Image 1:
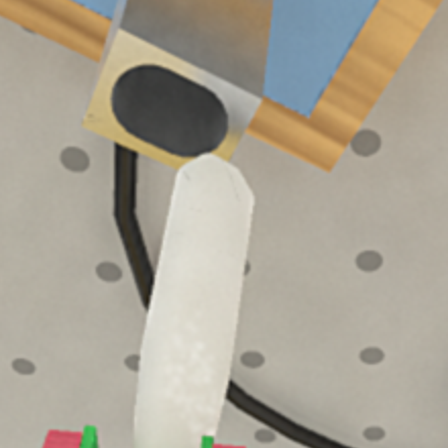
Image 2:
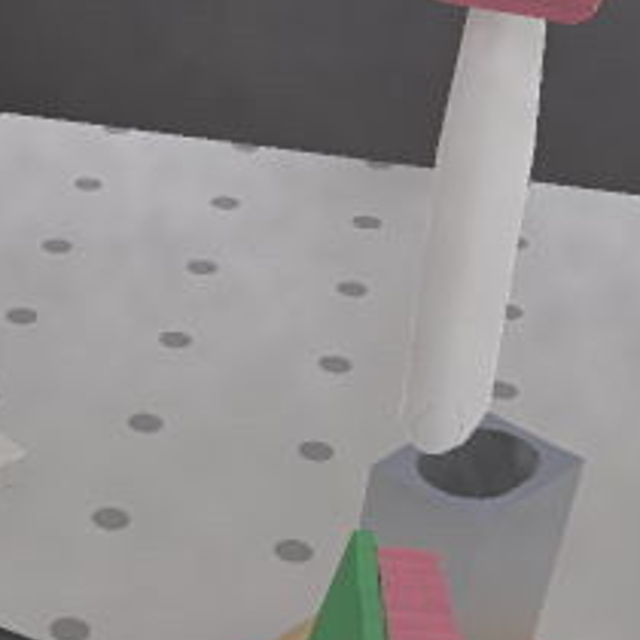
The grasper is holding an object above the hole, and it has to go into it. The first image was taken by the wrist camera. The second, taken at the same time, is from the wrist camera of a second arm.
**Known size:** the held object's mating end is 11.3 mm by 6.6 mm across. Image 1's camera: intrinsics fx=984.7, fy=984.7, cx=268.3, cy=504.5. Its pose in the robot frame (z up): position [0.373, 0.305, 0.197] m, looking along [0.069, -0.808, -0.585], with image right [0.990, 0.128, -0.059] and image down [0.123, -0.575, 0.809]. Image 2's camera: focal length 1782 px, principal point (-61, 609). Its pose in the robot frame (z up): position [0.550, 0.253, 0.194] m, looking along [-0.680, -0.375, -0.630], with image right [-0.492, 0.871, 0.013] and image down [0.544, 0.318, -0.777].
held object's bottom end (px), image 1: (218, 170)
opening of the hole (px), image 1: (170, 113)
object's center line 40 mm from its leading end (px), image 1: (180, 395)
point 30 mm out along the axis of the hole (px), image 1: (140, 255)
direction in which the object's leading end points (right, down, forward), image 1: [0.09, -0.84, 0.54]
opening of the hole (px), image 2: (478, 462)
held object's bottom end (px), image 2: (439, 441)
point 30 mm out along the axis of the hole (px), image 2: (534, 236)
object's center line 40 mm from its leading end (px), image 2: (492, 106)
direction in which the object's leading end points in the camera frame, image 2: [0.03, 0.80, 0.59]
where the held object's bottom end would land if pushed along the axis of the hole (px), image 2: (429, 485)
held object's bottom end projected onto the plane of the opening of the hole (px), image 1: (222, 144)

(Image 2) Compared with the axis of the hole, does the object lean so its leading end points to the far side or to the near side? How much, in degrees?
near side, 2°

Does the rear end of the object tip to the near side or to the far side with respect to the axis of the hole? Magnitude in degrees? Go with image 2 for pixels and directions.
far side, 2°

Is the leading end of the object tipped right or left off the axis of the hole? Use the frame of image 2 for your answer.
right

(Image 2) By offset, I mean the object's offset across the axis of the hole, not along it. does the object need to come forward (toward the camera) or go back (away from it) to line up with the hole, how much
back, 7.0 mm

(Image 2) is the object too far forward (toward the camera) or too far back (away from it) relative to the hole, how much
too far forward, 7.0 mm

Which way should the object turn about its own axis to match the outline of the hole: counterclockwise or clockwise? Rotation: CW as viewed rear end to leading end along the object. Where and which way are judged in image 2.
counterclockwise

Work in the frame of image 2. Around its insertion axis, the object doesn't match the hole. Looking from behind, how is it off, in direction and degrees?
Clockwise by 7°
